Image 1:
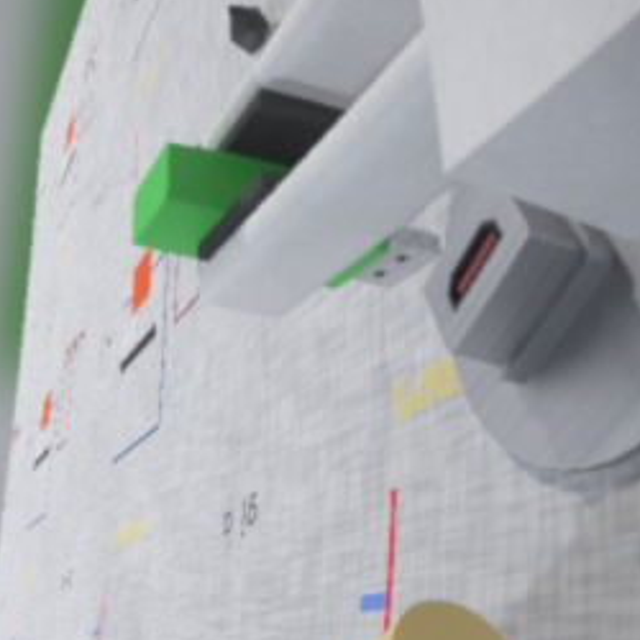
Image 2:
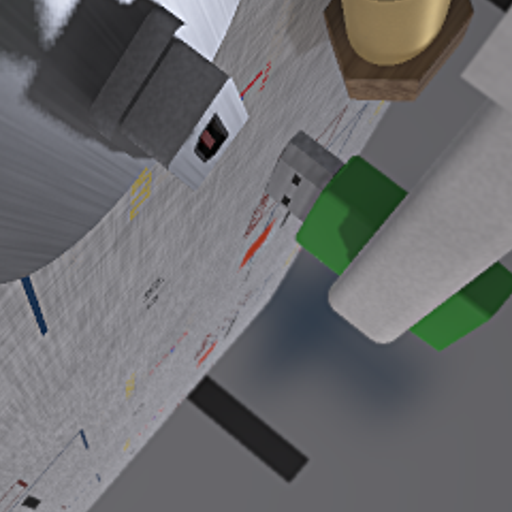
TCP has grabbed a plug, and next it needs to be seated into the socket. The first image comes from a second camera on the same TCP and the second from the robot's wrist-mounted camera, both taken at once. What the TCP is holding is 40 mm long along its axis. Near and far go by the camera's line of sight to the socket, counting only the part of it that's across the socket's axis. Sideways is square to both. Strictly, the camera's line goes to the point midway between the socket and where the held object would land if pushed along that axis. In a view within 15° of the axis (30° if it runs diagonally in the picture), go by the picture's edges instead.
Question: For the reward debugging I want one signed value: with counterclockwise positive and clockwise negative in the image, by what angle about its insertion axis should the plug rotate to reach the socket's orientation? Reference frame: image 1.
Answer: 29°
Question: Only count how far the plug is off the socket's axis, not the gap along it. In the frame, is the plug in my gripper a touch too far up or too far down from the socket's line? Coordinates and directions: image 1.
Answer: down
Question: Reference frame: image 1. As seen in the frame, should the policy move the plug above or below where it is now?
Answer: Above
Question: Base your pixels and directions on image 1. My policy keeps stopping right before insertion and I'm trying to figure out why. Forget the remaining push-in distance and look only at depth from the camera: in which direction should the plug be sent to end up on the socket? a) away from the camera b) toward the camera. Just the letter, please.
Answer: a
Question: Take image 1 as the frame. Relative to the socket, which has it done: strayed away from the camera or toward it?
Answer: toward
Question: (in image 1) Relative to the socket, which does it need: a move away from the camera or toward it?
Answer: away
